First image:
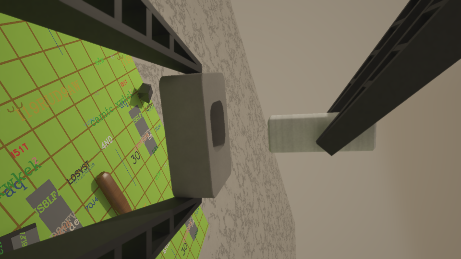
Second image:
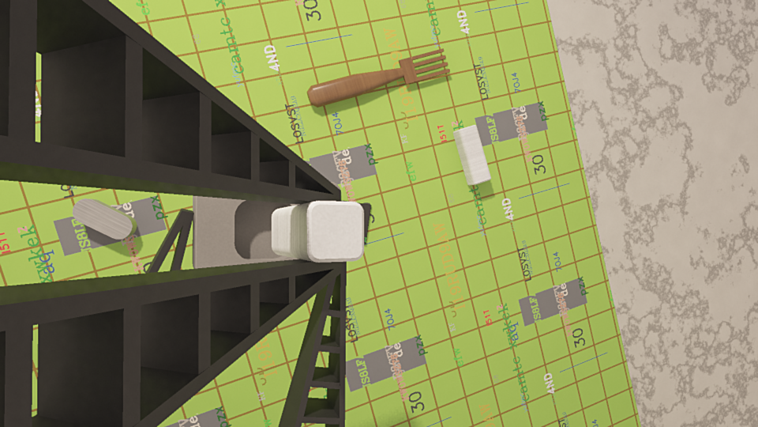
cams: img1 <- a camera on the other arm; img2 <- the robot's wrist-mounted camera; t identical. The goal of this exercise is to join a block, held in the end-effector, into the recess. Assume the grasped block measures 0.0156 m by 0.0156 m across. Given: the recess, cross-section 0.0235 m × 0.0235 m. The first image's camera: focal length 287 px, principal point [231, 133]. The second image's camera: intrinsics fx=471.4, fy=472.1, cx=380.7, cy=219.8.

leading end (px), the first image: [269, 133]
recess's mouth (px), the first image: [218, 125]
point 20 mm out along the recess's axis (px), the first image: [259, 124]
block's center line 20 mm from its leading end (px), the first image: [314, 132]
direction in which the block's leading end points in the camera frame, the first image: [-0.98, 0.03, 0.21]
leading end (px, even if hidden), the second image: [293, 231]
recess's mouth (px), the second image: [266, 229]
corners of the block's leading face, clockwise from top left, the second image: [273, 211], [313, 211], [313, 251], [273, 252]
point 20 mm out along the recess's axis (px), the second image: [277, 230]
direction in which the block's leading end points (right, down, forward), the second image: [-0.42, 0.02, 0.91]
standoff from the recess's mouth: 24.2 mm
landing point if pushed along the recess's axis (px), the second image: [278, 230]
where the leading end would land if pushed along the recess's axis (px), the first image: [219, 135]
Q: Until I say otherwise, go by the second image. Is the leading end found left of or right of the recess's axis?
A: right
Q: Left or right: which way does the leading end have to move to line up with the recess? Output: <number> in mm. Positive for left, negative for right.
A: 4.6
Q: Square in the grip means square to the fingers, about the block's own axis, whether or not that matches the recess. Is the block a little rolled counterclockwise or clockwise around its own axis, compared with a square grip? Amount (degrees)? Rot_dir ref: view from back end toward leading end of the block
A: 0°
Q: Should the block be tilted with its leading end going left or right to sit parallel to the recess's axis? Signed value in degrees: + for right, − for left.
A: 0
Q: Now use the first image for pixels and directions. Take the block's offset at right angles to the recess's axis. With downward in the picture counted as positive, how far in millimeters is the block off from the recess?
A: +4.6 mm
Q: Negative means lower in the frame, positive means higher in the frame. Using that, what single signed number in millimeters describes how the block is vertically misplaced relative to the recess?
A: -4.6 mm
